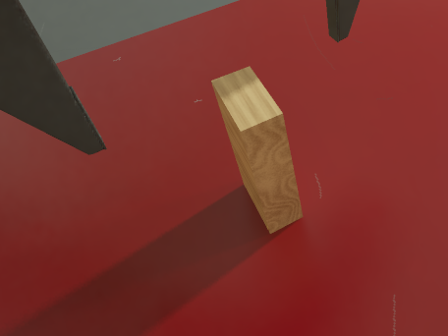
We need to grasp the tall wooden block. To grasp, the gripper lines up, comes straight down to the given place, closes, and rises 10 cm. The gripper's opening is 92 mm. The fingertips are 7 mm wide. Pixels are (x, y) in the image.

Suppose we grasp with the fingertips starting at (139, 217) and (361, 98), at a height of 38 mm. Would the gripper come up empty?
No
